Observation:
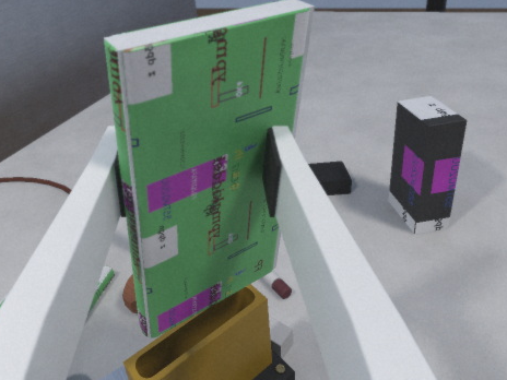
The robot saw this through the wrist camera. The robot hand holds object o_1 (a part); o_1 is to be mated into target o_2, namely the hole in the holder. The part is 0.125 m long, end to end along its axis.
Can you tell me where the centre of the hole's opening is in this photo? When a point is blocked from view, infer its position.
(198, 328)
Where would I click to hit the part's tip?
(210, 293)
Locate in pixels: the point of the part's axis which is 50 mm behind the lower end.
(212, 210)
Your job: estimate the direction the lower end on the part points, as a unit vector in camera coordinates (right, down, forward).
[0.00, 0.85, 0.53]
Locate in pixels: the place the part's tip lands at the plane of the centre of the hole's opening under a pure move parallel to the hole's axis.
(217, 336)
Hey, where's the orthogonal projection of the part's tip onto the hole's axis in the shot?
(190, 285)
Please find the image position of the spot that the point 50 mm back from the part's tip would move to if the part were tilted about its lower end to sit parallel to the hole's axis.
(196, 203)
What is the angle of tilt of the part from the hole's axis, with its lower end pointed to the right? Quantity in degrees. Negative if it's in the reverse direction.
-6
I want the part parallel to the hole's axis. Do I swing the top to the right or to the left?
left
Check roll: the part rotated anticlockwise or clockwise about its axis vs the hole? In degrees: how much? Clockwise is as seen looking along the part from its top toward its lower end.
clockwise, 4°
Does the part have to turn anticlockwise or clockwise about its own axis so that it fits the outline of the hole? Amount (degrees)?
anticlockwise, 4°
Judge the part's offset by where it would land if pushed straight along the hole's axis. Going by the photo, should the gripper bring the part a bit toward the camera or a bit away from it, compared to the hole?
A bit away from the camera, 6 mm.
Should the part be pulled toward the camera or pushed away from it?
pushed
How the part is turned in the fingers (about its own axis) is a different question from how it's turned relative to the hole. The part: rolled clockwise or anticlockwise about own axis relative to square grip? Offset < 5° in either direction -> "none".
anticlockwise
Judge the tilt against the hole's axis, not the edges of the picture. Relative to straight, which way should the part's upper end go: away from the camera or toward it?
Its upper end should go away from the camera.
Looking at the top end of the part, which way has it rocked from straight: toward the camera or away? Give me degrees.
Toward the camera, 6°
